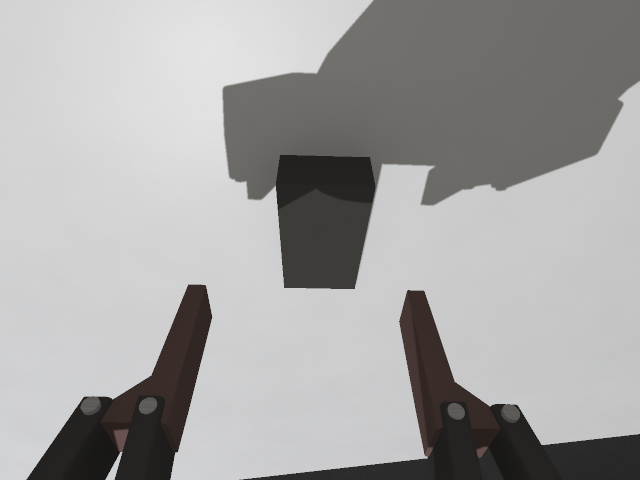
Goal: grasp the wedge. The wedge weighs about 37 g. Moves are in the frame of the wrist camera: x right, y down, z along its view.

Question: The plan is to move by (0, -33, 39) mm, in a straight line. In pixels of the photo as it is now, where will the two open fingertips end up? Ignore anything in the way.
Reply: (231, 217) and (386, 222)

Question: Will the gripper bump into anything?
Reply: No

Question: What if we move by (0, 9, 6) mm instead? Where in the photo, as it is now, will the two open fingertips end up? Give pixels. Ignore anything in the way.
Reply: (213, 324) and (399, 328)

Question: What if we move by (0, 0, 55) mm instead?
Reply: (238, 285) and (381, 289)

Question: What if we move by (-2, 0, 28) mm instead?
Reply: (221, 292) and (385, 296)

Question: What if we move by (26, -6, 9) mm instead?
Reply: (282, 282) and (464, 287)

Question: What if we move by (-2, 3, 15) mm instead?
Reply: (214, 303) and (390, 307)

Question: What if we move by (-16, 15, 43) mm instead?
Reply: (200, 320) and (352, 324)
